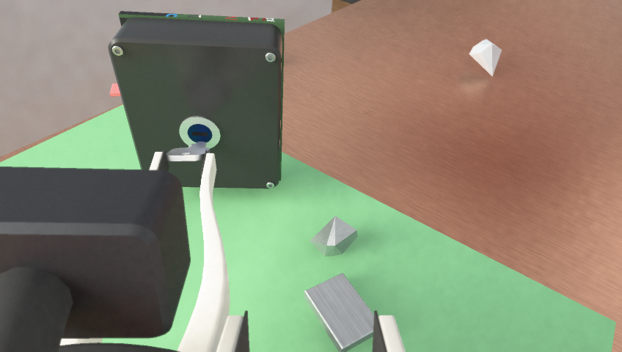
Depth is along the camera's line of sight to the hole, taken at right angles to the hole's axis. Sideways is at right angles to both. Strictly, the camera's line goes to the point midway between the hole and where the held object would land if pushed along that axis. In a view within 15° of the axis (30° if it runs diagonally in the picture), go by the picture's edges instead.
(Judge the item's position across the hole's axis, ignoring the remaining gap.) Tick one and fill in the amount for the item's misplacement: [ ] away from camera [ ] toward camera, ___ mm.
Away from camera, 6.0 mm
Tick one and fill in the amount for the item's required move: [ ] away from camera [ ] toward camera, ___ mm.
Toward camera, 6.0 mm
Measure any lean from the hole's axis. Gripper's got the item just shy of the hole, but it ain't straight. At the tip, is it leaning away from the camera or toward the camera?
Away
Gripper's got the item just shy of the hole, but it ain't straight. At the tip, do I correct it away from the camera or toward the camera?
Toward
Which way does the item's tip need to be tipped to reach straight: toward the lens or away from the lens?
Toward the lens, by 25°.
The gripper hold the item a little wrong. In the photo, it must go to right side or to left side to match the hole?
Left side
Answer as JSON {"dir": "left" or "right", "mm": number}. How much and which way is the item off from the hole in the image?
{"dir": "right", "mm": 1.7}
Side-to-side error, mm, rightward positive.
1.7 mm
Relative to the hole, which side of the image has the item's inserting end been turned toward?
Right
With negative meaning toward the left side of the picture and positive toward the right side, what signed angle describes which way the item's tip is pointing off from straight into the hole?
+9°
